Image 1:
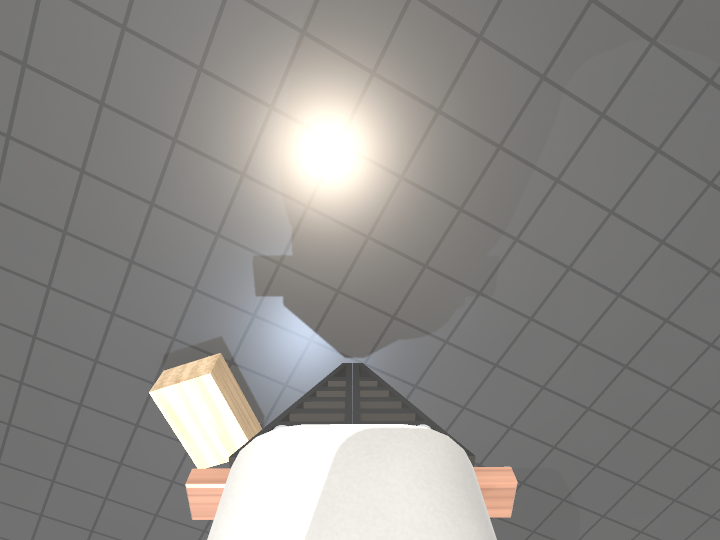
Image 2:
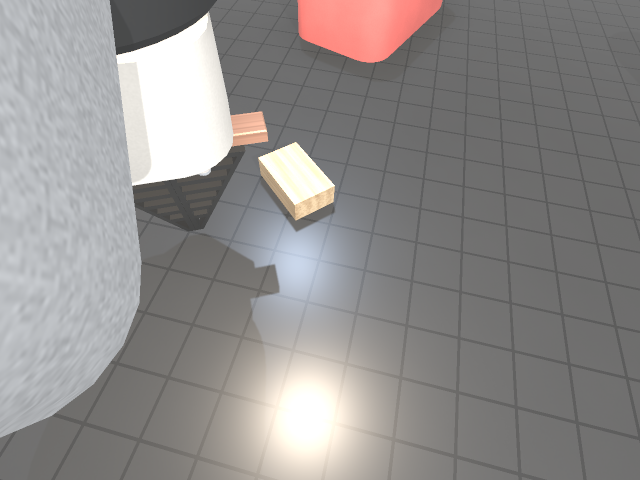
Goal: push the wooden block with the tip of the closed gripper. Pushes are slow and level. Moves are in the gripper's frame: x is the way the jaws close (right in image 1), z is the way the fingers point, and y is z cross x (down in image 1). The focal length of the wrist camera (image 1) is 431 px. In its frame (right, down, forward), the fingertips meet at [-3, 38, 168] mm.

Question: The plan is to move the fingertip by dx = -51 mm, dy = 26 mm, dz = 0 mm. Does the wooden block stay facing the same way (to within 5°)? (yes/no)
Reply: no
